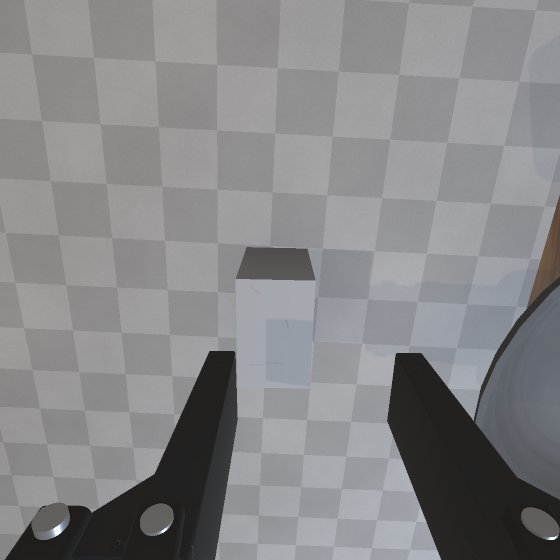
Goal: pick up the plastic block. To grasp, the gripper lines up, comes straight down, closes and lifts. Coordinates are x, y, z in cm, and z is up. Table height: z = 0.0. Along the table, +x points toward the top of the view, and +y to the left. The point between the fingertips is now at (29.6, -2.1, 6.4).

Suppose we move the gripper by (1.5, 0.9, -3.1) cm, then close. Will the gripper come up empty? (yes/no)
no

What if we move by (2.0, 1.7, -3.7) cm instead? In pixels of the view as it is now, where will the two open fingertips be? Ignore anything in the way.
(198, 277) and (321, 278)

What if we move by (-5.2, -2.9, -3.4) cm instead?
(319, 443) and (425, 444)

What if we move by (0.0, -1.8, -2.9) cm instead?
(296, 338) and (420, 339)
